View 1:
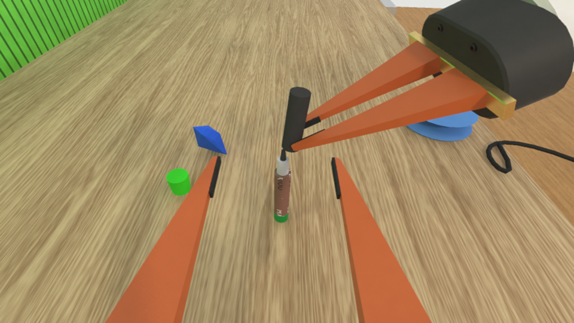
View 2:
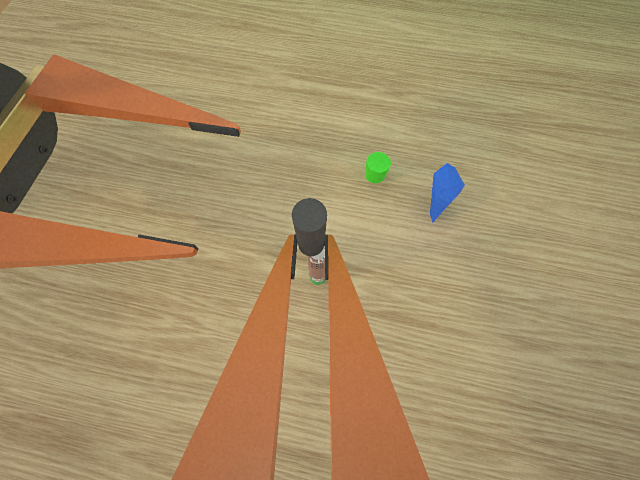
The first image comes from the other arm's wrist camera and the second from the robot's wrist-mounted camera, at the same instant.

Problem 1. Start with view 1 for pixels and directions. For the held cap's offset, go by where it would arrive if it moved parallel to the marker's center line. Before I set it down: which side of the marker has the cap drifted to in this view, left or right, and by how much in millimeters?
Right, 5.6 millimeters

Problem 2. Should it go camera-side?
No.

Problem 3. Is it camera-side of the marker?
Yes.

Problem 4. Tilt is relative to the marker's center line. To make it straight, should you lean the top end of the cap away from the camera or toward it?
toward

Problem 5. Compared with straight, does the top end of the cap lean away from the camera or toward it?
away

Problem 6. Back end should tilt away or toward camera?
toward

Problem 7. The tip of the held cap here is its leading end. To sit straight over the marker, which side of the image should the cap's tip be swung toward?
Right

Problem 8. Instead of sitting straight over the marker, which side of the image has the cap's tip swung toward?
Left
